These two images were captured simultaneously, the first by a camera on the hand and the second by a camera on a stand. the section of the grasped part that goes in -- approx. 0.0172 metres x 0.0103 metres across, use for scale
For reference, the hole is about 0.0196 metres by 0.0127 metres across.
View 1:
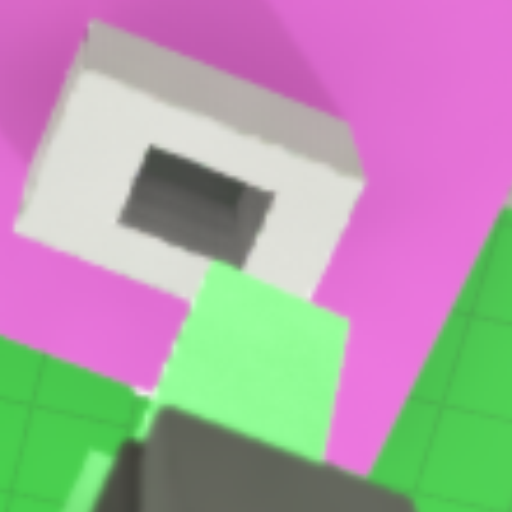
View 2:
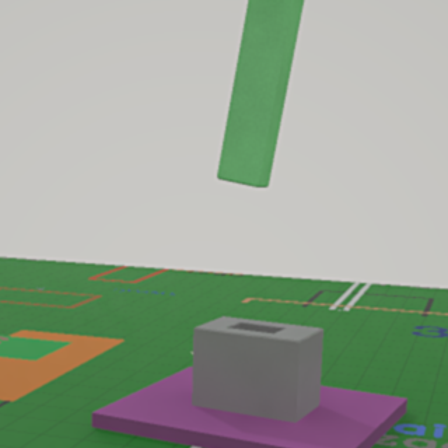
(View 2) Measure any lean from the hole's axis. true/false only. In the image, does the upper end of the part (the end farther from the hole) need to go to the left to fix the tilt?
true

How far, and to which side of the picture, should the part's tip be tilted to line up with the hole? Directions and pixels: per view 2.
9° to the right

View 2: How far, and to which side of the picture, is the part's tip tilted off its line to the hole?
9° to the left

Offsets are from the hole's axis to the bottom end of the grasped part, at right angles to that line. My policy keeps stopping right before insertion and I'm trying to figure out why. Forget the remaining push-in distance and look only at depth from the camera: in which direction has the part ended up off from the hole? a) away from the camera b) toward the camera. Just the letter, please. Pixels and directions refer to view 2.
b

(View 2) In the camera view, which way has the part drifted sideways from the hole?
To the left

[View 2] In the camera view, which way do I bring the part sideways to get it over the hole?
To the right

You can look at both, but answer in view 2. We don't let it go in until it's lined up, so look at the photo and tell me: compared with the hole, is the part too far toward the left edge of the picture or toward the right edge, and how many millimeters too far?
Toward the left edge, 7.4 mm
